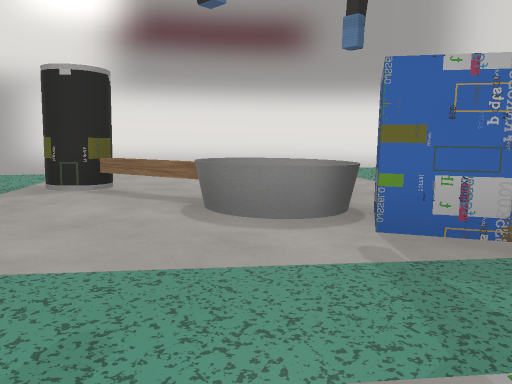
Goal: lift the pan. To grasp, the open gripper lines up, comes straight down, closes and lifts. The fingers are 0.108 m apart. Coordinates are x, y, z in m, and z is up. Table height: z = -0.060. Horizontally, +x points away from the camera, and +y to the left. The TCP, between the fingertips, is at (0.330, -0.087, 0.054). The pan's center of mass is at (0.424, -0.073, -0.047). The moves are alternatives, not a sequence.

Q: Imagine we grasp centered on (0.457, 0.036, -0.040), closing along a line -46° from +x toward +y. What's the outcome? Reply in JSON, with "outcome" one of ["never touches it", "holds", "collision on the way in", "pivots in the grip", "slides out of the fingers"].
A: {"outcome": "pivots in the grip"}

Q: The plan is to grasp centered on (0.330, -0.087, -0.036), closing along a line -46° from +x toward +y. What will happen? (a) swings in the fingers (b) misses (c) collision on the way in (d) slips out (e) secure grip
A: c
